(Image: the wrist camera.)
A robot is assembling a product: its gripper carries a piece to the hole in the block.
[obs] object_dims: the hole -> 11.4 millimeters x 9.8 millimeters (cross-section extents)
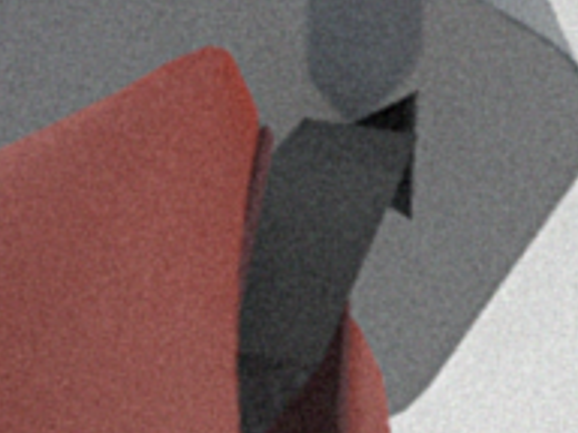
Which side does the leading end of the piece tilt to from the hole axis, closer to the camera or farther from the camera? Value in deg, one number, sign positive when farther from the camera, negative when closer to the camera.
9
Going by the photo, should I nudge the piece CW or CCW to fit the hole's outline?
Nudge it 35° CCW.
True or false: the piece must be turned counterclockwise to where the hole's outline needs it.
True
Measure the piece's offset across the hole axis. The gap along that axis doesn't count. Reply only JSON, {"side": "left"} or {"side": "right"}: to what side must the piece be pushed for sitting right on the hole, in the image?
{"side": "right"}
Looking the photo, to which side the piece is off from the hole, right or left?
Left
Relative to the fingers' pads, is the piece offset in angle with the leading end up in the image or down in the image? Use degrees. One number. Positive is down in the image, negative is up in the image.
11
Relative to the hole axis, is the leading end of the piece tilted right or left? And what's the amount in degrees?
right, 8°
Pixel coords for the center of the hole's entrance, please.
(374, 154)
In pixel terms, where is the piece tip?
(357, 157)
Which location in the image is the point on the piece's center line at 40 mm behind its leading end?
(237, 356)
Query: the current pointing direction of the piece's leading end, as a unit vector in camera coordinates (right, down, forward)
[0.13, -0.07, 0.99]
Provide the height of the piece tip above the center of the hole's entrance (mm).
2 mm
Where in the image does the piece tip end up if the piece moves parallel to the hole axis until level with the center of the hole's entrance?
(357, 147)
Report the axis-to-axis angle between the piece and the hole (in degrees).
12°
